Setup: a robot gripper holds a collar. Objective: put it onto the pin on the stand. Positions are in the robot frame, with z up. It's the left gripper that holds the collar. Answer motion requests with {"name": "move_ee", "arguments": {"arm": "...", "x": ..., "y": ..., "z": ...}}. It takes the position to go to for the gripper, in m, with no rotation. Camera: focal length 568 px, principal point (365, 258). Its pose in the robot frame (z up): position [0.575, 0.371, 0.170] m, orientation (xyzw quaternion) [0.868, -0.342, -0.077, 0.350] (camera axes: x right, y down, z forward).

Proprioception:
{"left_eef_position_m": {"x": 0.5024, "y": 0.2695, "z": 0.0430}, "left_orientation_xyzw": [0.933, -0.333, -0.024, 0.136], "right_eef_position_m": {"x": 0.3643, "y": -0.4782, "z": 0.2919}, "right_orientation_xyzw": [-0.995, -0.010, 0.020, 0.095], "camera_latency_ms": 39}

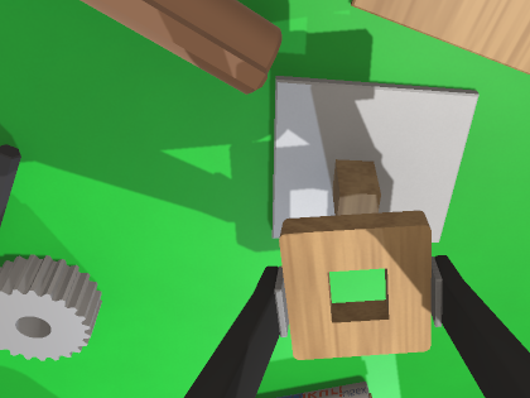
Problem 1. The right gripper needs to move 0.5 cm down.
{"name": "move_ee", "arguments": {"arm": "right", "x": 0.3643, "y": -0.4782, "z": 0.2869}}
